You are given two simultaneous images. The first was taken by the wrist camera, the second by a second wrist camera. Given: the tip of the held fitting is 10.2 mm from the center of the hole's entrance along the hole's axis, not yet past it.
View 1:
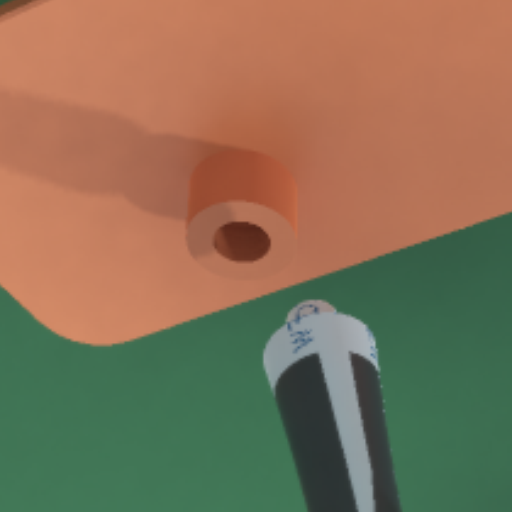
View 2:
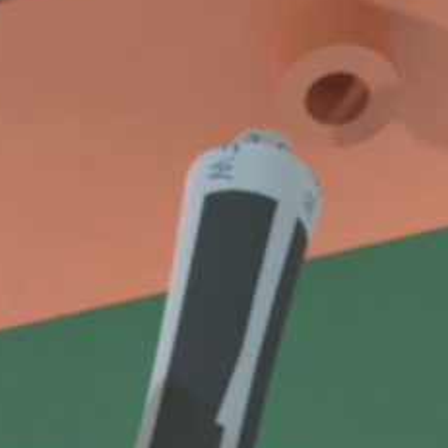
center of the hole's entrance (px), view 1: (241, 242)
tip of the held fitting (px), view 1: (311, 318)
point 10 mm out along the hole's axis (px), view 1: (239, 309)
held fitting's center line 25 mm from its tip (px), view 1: (351, 494)
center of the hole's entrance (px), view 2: (337, 99)
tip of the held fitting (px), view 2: (262, 151)
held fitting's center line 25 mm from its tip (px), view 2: (212, 370)
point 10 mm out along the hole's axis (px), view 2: (342, 166)
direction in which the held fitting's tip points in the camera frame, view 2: [0.21, -0.84, 0.50]
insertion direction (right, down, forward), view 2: [0.05, -0.82, 0.57]
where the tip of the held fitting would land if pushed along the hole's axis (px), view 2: (261, 82)
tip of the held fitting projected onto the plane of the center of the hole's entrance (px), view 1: (311, 250)
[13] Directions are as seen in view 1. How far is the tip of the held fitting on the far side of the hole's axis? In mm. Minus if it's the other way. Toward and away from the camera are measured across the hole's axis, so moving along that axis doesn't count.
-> 0.7
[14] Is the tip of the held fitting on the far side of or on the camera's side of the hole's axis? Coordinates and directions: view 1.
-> far side
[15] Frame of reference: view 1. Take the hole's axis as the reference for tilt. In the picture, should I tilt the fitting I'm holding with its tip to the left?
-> No
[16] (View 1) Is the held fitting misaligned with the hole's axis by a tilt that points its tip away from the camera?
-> yes
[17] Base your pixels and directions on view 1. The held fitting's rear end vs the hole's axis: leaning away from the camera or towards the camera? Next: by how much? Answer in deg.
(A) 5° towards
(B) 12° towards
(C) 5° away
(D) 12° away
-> A
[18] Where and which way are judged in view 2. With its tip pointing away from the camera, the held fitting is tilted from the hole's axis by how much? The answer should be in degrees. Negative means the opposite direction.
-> -2
